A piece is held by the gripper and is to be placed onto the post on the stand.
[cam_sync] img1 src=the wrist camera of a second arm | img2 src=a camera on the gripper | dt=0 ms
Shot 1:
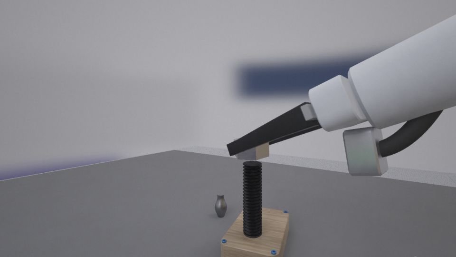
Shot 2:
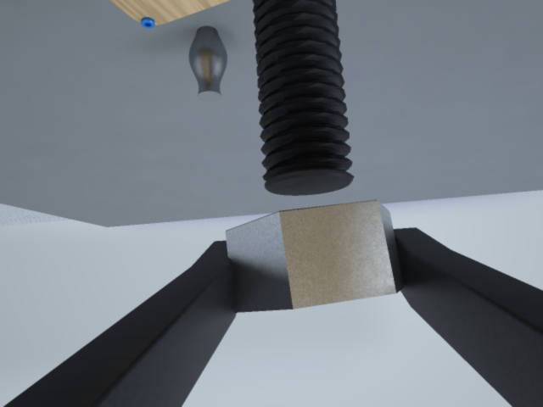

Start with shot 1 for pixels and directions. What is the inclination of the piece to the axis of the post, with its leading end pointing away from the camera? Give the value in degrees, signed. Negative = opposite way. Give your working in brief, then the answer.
If it were straight, the piece would be seen about 79° from end-on
It's seen about 75° from end-on
Its back end leans 79 - 75 = 4° towards the camera, so its leading end points away from the camera
Answer: 4
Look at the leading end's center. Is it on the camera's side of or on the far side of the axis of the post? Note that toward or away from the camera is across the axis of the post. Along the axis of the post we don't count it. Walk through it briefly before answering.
Shot 1: leading end at (251, 155), post at (252, 162)
Shot 2: leading end at (309, 220), post at (308, 186)
Let g be the gap along the axis, d the offset away from shot 1's camera, and s the offset to the right in shot 1
s ≈ -1.2 mm
In shot 1 it looks 8.7 mm out along the axis: 0.98 g + 0.22 d = 8.7
In shot 2 it looks -0.3 mm across the axis (right is positive): -0.85 d - 0.53 s = -0.3
Solving: g = 8.6 mm, d = 1.1 mm
Answer: Far side
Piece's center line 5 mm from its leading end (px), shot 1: (251, 151)
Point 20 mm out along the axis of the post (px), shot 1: (252, 146)
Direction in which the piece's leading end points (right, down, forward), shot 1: [0.06, 0.99, 0.13]
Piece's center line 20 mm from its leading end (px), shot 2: (322, 297)
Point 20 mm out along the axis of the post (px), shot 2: (314, 263)
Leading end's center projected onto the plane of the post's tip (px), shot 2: (307, 188)
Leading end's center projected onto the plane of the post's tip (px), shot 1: (251, 162)
